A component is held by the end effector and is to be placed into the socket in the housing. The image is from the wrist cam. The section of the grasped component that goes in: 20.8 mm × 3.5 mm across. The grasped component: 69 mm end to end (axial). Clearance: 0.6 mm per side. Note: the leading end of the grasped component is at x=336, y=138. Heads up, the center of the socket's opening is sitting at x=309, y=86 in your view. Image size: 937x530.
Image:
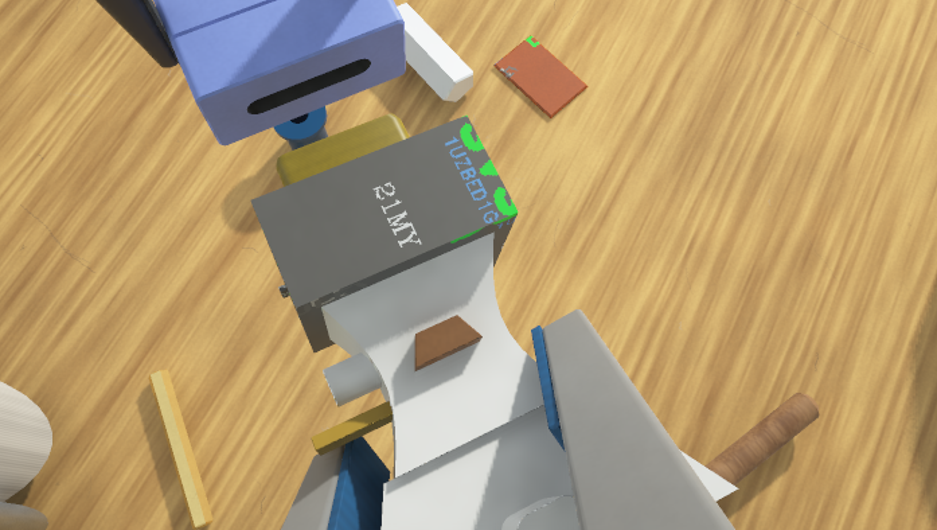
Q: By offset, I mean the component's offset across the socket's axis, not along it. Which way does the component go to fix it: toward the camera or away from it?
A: Away from the camera, 5.6 mm.

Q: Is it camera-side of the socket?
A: Yes.

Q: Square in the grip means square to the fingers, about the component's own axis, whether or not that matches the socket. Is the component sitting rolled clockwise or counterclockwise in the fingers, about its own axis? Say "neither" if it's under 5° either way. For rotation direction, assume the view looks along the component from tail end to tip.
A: clockwise

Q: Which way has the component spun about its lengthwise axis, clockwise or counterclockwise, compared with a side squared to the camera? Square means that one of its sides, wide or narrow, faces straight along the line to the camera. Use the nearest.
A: clockwise

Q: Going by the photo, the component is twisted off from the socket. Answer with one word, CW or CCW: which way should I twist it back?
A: CCW

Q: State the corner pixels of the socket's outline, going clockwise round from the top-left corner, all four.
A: x=245, y=104, x=369, y=55, x=370, y=69, x=251, y=117

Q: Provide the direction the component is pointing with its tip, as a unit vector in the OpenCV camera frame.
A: [-0.43, -0.85, 0.29]

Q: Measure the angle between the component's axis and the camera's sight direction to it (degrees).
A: 65°

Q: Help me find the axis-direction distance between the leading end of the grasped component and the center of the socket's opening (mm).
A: 13.1 mm

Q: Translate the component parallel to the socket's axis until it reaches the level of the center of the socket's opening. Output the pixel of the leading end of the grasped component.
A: x=304, y=70

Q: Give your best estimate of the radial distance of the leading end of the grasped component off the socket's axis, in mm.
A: 5.6 mm

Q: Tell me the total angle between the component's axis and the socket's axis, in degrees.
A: 0°
